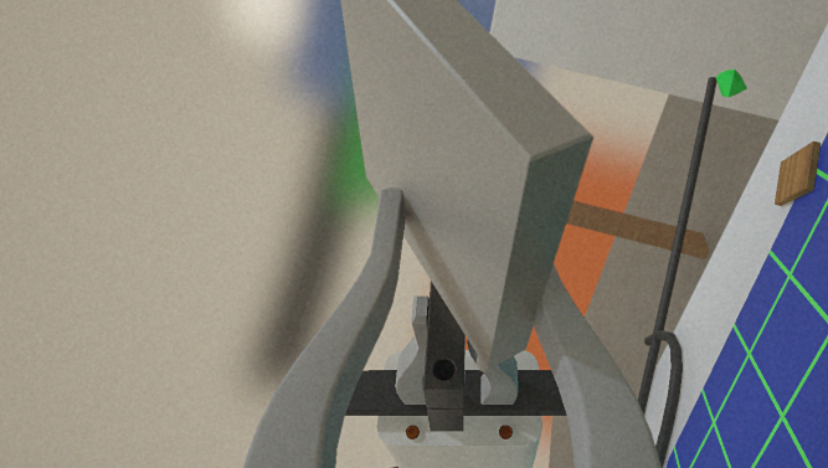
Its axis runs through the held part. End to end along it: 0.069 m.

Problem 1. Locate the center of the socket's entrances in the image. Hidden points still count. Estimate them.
[448, 285]
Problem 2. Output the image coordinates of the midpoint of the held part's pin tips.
[437, 285]
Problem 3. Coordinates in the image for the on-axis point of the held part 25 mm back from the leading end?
[438, 220]
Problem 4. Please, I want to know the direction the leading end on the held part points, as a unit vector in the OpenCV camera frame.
[-0.07, 0.60, 0.80]
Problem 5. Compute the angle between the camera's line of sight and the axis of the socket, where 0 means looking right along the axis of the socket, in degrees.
30
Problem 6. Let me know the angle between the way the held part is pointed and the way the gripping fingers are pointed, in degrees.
87
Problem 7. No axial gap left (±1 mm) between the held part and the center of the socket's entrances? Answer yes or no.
No
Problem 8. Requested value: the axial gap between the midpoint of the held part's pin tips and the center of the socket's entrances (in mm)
9
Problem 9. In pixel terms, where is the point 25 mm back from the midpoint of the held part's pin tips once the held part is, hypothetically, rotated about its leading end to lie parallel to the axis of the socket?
[432, 223]
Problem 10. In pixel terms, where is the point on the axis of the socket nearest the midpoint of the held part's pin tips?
[447, 266]
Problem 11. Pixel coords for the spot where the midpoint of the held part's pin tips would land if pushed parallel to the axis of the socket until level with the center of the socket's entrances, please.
[438, 304]
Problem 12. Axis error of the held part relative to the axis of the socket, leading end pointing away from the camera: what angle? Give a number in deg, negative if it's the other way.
-1
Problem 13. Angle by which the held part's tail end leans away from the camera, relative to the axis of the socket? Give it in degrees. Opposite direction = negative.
+1
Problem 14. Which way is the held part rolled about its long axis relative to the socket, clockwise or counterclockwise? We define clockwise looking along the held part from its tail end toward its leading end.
Counterclockwise
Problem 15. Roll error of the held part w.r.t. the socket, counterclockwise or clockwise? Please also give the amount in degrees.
31° counterclockwise
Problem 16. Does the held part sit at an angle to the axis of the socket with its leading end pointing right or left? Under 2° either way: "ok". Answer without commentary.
Left
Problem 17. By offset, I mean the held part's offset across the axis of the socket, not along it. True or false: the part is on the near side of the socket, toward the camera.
True
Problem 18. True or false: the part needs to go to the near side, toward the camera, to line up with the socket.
False
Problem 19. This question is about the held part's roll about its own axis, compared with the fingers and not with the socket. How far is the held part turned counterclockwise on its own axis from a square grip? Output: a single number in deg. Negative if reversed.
+31
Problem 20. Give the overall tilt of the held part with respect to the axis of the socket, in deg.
3
